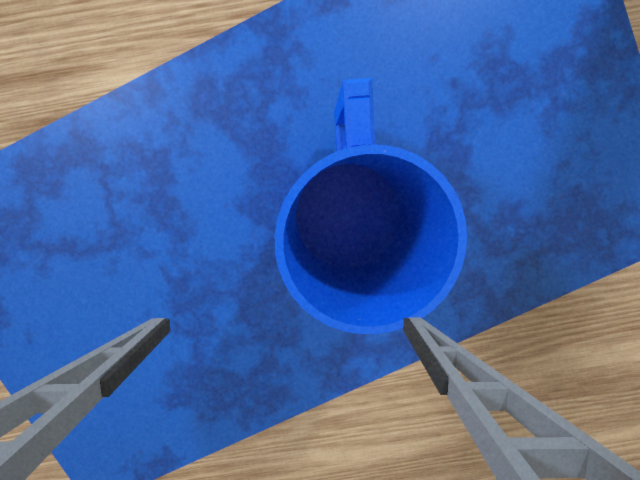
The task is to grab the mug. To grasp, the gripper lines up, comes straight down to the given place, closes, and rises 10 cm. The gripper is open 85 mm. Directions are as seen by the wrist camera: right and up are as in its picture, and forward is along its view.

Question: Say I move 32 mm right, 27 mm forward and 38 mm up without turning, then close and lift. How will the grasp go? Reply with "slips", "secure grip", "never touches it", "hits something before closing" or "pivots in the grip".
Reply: secure grip
